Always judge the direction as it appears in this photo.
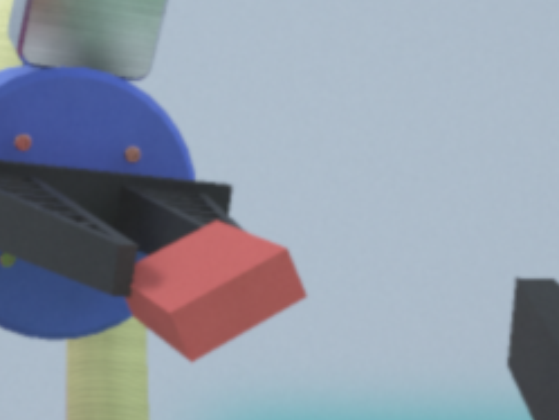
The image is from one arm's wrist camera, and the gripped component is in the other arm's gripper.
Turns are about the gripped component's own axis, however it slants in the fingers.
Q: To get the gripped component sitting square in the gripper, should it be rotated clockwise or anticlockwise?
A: clockwise
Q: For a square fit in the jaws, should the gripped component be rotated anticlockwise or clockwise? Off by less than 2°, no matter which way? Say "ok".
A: clockwise
